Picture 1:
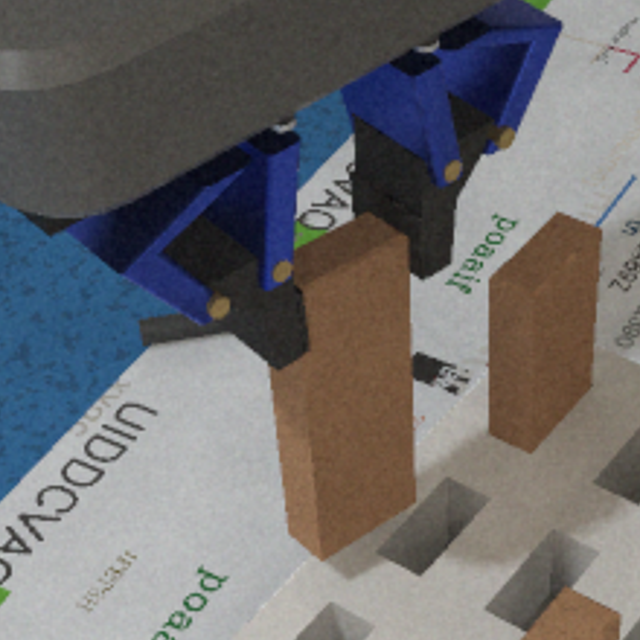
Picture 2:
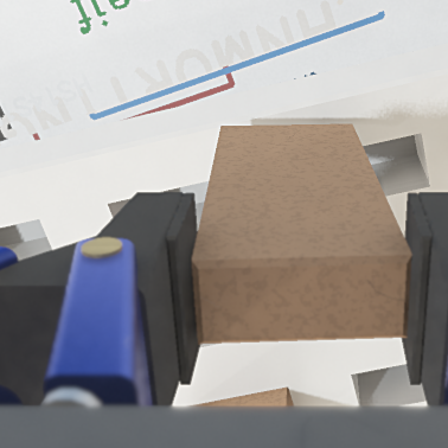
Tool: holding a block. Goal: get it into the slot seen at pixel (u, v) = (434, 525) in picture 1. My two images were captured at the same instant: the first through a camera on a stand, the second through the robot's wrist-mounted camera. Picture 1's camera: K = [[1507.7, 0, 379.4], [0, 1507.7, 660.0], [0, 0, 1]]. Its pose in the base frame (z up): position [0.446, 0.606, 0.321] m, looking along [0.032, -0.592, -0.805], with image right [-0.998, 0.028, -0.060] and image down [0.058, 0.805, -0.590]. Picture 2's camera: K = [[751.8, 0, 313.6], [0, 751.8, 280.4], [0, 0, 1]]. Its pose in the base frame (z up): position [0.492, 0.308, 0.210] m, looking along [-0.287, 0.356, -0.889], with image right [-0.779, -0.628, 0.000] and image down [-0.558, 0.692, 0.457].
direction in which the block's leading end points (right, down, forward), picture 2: [-0.06, -0.42, 0.90]
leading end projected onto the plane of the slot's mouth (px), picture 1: (355, 545)
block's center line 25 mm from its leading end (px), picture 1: (347, 445)
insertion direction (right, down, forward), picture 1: [0.06, 0.59, 0.81]
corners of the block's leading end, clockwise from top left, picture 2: (225, 128), (348, 126), (347, 173), (227, 176)
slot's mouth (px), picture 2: (364, 173)
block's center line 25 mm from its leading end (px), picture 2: (290, 184)
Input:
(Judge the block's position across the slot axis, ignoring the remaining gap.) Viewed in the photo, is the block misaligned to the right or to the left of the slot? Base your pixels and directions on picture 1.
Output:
Left
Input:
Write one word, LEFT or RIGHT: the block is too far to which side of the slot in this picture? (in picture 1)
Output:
LEFT
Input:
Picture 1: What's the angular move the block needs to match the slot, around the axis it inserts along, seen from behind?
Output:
13 degrees counterclockwise
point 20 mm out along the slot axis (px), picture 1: (431, 471)
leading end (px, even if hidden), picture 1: (352, 520)
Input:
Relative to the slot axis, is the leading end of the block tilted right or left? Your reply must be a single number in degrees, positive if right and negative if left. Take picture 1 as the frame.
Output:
-1
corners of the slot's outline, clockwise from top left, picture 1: (446, 476), (491, 498), (420, 576), (375, 552)
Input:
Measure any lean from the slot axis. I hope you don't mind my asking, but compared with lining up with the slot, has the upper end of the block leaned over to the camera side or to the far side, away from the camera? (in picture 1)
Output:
Far side
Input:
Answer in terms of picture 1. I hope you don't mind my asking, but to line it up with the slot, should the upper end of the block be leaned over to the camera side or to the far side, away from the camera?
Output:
Camera side
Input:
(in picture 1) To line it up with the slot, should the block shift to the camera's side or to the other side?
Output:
the other side
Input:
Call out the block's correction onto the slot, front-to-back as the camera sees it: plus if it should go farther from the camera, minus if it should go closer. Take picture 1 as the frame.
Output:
+5 mm
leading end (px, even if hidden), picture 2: (287, 151)
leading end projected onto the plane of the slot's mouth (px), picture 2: (288, 140)
